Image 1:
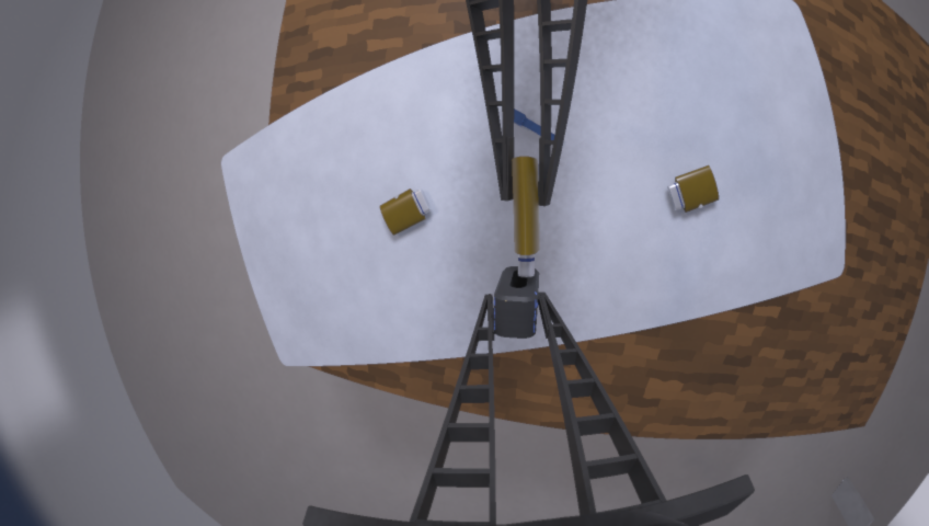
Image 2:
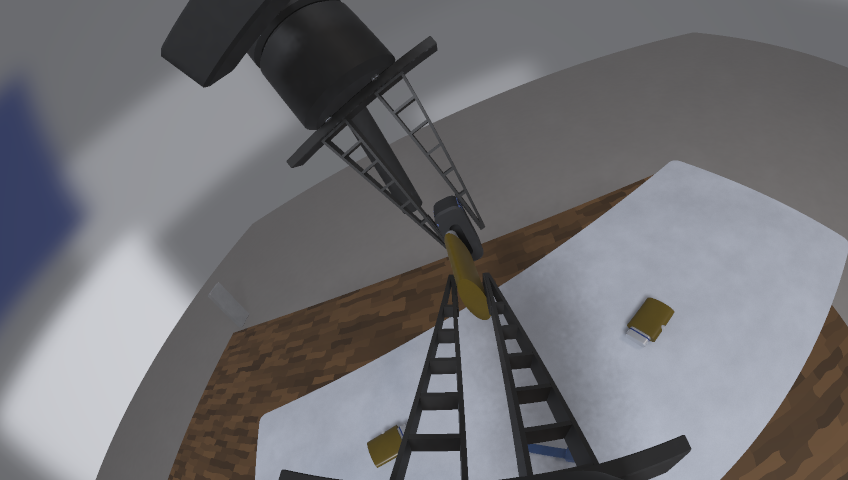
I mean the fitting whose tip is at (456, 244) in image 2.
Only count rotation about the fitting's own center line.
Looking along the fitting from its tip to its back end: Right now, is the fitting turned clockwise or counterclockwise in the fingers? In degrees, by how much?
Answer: 25 degrees clockwise

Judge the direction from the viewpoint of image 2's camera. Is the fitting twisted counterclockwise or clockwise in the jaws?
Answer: counterclockwise

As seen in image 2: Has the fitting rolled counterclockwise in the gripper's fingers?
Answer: yes
